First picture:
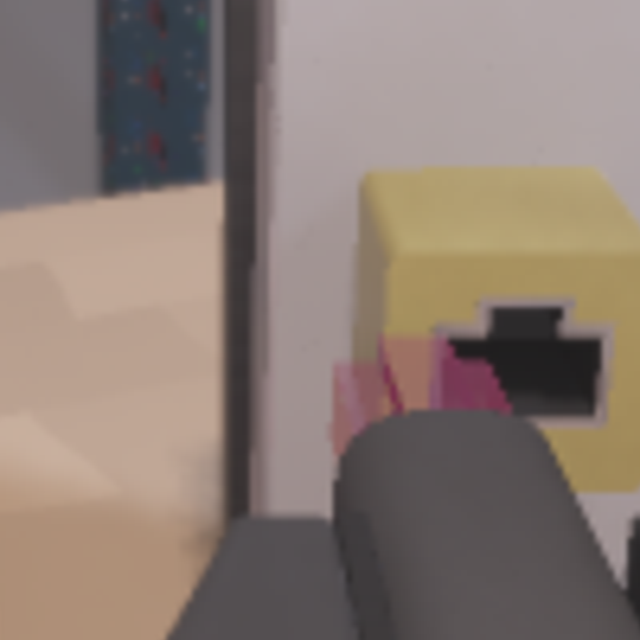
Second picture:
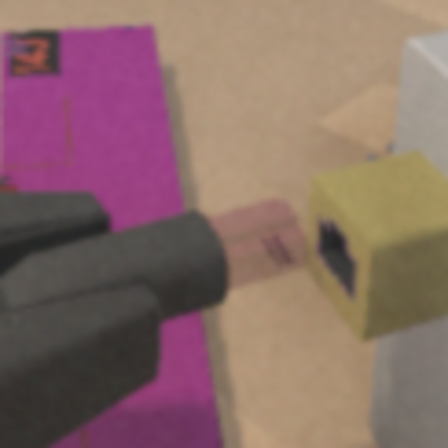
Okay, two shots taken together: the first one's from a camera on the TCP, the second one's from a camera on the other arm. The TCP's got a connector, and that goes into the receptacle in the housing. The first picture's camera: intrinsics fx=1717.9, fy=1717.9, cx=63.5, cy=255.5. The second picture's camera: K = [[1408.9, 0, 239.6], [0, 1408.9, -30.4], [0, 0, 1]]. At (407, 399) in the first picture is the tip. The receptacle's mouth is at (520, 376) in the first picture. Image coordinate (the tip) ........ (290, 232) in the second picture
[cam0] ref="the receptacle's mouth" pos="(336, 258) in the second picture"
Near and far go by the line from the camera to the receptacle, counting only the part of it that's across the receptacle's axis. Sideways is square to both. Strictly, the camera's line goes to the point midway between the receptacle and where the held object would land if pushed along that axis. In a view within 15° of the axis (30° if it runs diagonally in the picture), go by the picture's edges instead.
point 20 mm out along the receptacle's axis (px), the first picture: (578, 503)
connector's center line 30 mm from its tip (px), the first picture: (487, 623)
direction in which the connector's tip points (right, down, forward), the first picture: [0.03, -0.37, 0.93]
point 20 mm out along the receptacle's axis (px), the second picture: (226, 288)
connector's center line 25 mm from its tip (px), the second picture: (155, 272)
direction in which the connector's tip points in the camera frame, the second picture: [0.90, -0.19, 0.39]
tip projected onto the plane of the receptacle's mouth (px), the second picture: (311, 226)
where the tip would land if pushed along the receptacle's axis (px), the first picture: (401, 377)
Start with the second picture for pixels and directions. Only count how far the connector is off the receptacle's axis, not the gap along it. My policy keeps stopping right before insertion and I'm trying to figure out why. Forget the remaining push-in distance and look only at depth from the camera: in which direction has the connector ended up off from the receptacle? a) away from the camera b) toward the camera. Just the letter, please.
a
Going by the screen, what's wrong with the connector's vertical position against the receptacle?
It's high
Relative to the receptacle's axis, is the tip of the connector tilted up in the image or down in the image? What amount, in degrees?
up, 1 deg
